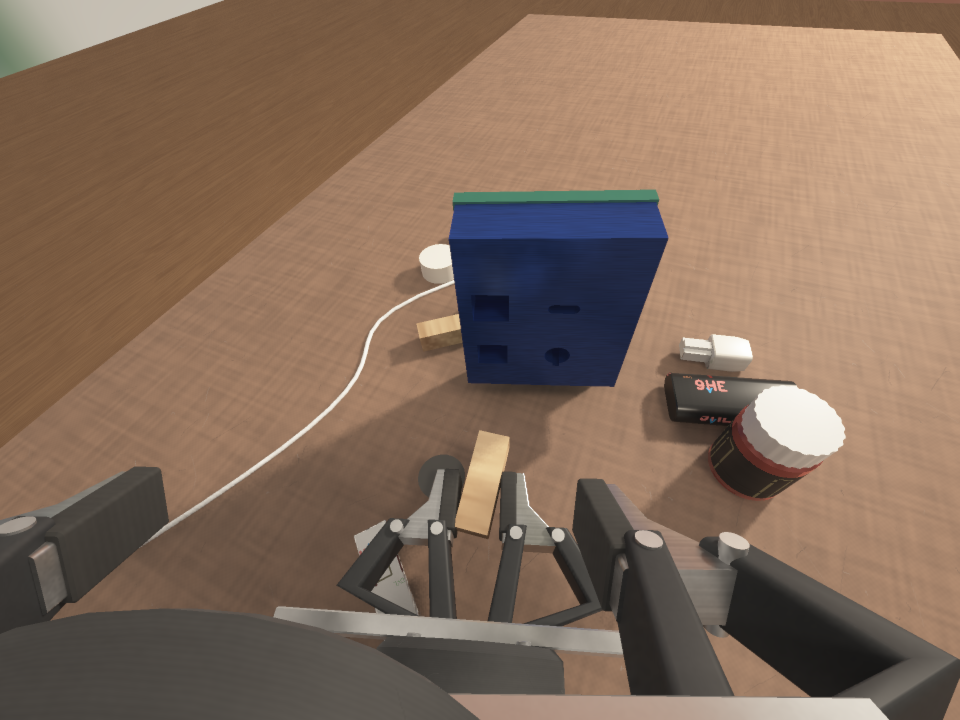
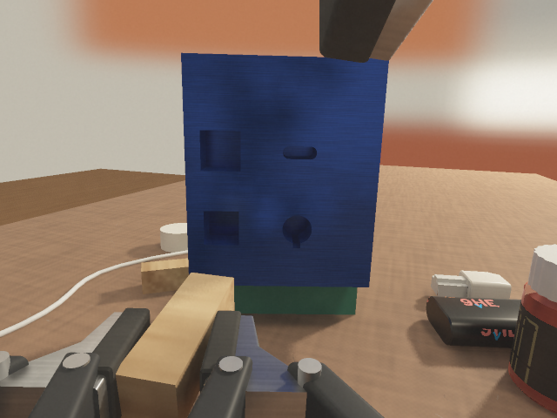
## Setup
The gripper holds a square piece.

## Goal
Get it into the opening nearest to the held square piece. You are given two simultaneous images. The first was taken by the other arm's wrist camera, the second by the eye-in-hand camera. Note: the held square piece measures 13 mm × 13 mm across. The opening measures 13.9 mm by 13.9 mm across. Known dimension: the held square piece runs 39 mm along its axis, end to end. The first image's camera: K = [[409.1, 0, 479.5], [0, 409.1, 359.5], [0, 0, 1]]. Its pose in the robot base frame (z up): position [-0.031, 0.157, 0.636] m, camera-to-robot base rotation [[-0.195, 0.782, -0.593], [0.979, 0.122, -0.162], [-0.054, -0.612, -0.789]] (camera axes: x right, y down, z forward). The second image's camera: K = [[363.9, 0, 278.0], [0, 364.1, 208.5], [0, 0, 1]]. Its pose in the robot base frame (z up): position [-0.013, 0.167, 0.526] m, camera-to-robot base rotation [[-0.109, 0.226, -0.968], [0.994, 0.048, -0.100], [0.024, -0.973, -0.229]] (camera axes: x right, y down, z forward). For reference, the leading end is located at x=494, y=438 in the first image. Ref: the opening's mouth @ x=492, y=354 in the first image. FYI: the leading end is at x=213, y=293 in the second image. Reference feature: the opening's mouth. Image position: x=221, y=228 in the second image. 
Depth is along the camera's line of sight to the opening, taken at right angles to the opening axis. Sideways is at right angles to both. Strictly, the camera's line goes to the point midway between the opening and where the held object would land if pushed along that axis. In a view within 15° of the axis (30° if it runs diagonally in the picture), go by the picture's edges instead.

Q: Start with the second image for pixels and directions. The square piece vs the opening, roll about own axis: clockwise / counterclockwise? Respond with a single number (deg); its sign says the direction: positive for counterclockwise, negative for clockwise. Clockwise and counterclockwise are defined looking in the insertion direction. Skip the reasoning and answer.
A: -1
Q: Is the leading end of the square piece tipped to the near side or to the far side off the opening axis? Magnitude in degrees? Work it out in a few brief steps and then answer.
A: If it were straight, the square piece would be seen about 28° from end-on
It's seen about 39° from end-on
Its tail end leans 39 - 28 = 11° to the far side, so its leading end points to the near side
Answer: 11 deg to the near side
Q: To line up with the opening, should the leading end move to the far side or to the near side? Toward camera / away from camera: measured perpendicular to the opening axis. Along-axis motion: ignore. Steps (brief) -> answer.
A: The second image: leading end at x=213, y=293, opening at x=221, y=228
The first image: leading end at x=494, y=438, opening at x=492, y=354
Let g be the gap along the axis, d the offset away from the second image's camera, and s the offset to the right in the second image
s ≈ 5.6 mm
In the second image it looks 18.7 mm out along the axis: 0.31 g + 0.95 d - 0.06 s = 18.7
In the first image it looks 36.1 mm out along the axis: 0.78 g + 0.59 d + 0.18 s = 36.1
Solving: g = 39.6 mm, d = 7.1 mm
Answer: near side
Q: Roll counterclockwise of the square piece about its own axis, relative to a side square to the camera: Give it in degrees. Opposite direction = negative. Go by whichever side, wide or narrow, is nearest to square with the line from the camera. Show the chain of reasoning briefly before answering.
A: Across its leading end, its midline runs from x=192, y=291 to x=234, y=296
Square to the camera, that would run from x=194, y=282 to x=231, y=304
So it's rolled about 28° counterclockwise
Answer: +28
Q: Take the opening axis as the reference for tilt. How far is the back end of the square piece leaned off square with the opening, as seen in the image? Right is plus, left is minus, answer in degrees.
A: -7°
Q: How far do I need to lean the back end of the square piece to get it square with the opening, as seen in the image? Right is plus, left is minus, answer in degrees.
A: 7°
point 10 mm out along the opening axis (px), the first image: x=491, y=371
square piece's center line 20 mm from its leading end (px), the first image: x=483, y=484
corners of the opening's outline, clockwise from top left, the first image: x=477, y=344, x=507, y=345, x=507, y=363, x=478, y=363
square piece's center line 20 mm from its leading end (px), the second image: x=185, y=339
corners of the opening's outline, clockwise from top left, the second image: x=203, y=211, x=238, y=211, x=239, y=245, x=204, y=244
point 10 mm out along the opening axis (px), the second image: x=217, y=236
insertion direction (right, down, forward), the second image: [-0.02, -0.23, 0.97]
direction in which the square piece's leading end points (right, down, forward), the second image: [0.17, -0.35, 0.92]
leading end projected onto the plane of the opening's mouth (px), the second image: x=228, y=249
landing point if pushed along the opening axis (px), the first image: x=498, y=365
